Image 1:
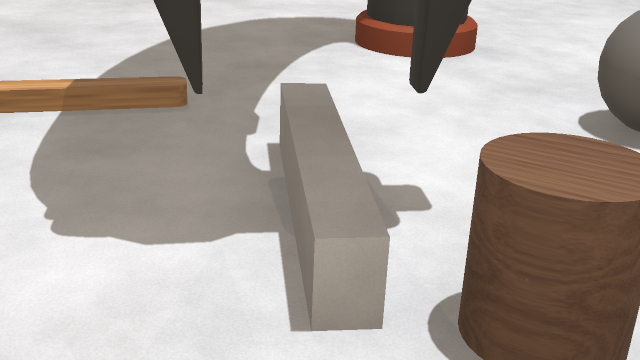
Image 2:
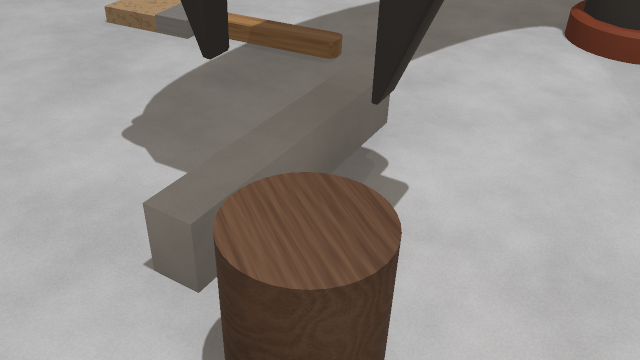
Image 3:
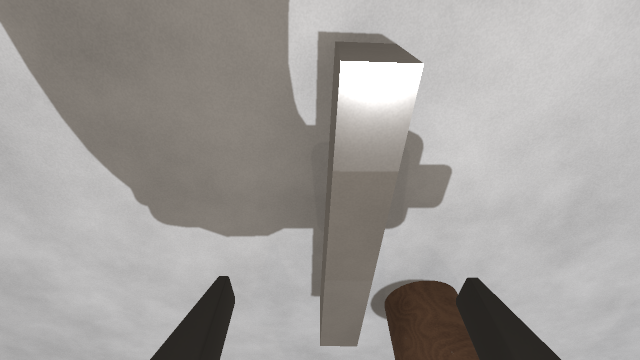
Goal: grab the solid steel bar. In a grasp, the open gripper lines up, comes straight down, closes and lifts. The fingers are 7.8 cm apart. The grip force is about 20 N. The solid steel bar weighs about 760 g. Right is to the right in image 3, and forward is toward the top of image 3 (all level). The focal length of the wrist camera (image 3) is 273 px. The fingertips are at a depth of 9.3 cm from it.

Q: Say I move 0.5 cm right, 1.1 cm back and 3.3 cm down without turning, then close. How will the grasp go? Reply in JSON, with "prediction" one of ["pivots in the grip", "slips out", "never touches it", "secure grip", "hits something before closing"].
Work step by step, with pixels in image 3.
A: Open fingertips: [266, 237] and [434, 238]
Their height above the table: 1.5 cm
Way in: clear.
The fingers overlap it by 1.5 cm from their tips.
Width at the pads: 2.0 cm
Once gripped, the pads press on it head-on.
Weight: about 760 g
Center of mass: [348, 232], 0.4 cm horizontally from the middle of where it's gripped
The pads can hold that.
Answer: {"prediction": "secure grip"}

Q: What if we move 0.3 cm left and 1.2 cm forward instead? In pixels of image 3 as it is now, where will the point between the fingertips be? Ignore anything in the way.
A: [338, 266]

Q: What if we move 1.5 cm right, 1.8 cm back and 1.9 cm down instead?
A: [376, 274]
